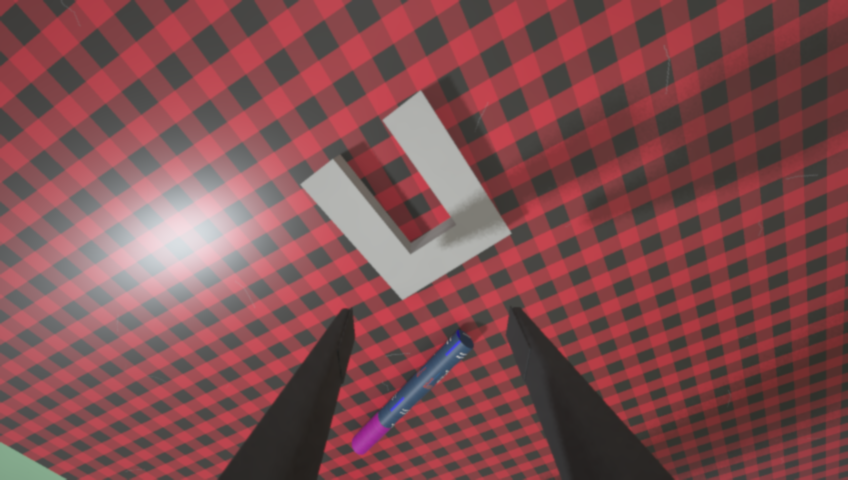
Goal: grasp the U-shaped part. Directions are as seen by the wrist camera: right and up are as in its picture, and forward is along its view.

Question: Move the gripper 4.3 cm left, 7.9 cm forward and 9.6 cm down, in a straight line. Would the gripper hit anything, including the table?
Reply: No.
